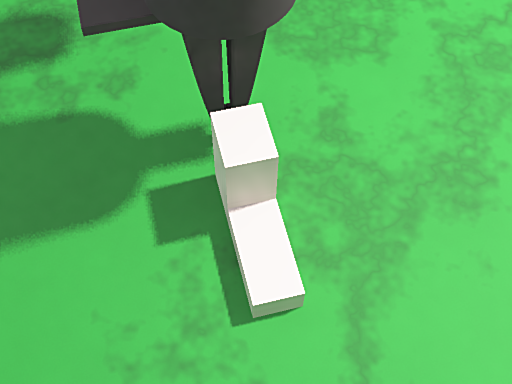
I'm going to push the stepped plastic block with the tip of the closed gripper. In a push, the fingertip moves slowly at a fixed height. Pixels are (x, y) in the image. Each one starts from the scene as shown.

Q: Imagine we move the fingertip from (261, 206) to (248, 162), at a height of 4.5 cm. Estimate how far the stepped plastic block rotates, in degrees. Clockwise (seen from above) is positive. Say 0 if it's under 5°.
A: 0

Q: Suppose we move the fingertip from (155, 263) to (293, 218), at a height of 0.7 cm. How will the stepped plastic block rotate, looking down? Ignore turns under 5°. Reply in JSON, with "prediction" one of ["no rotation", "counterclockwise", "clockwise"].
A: {"prediction": "counterclockwise"}

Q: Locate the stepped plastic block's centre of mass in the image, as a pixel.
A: (251, 196)

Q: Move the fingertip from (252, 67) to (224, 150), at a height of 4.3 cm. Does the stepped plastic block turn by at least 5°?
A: Yes

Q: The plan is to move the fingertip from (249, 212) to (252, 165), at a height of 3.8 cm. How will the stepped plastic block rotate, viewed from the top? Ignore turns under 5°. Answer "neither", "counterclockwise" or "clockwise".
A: neither

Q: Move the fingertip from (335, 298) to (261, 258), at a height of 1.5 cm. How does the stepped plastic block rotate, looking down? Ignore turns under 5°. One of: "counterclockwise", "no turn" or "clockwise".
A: clockwise
